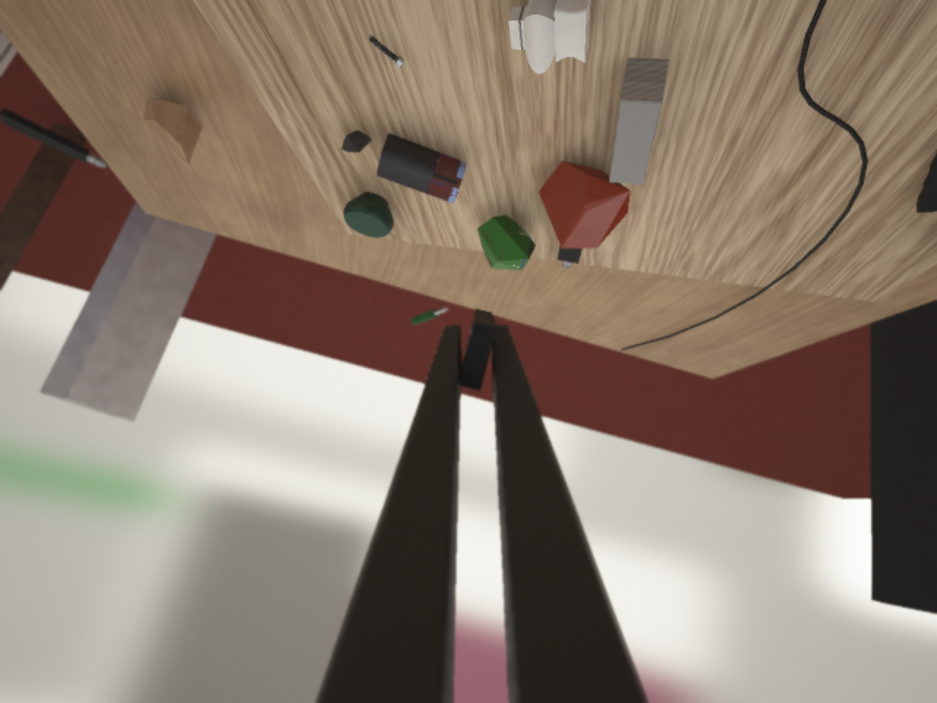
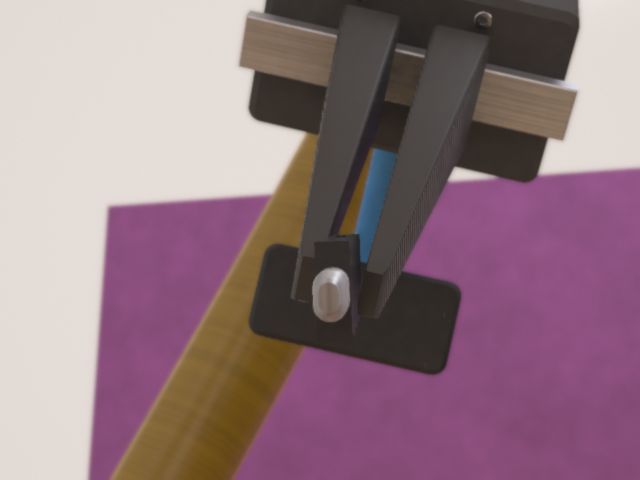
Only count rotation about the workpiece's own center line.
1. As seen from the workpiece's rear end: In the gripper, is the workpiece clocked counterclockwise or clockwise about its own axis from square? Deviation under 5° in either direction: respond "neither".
clockwise

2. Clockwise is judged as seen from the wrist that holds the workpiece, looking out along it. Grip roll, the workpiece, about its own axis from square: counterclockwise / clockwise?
clockwise

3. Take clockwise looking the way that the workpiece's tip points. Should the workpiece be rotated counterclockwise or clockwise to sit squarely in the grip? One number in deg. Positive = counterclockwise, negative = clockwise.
15
